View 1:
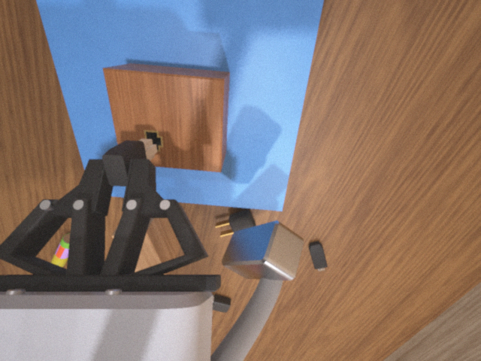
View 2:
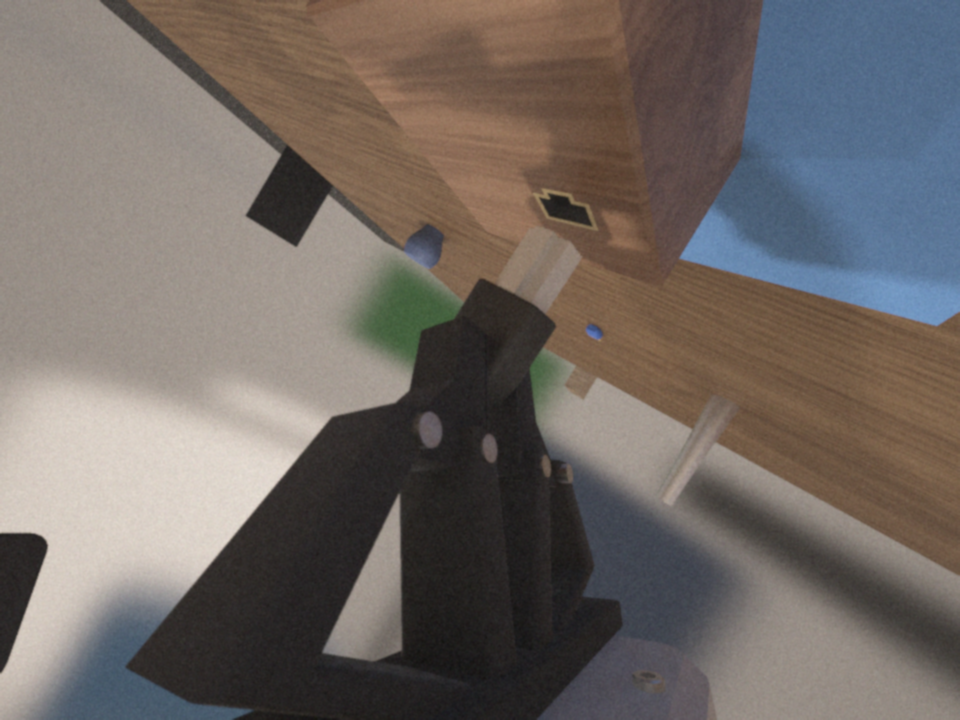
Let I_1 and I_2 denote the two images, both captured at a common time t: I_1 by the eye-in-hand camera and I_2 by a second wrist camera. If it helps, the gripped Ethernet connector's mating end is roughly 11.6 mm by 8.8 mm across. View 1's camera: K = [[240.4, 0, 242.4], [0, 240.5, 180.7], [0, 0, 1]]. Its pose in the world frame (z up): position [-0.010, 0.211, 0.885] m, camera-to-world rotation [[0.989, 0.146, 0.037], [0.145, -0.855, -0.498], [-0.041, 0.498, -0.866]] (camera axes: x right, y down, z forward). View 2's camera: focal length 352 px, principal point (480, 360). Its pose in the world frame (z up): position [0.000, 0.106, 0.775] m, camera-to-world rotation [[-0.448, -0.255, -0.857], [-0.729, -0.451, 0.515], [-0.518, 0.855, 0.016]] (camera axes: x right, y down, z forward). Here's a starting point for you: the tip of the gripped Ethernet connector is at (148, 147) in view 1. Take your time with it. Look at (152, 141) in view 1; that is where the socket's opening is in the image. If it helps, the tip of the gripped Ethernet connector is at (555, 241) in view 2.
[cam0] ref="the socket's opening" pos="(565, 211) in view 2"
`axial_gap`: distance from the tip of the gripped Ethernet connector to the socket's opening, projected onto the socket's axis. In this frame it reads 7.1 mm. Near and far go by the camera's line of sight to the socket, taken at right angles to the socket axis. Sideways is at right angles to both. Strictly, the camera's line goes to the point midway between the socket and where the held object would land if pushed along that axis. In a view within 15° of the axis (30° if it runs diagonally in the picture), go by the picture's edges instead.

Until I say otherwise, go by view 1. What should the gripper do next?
Tilt the gripped Ethernet connector's back end 5° down in the image, pivoting on its leading end. Roll it 4° clockwise, as seen from its back end. Shift the gripped Ethernet connector 1.3 mm up in the image and 1.4 mm toward the camera. Then slide it straight in.
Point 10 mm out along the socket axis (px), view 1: (146, 146)
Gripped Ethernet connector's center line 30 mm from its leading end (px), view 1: (123, 165)
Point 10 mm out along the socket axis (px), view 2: (542, 250)
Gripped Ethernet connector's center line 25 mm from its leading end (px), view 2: (493, 338)
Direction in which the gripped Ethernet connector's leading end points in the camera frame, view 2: [0.54, -0.84, -0.09]
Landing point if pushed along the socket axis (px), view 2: (572, 213)
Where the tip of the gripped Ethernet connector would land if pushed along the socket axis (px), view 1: (152, 143)
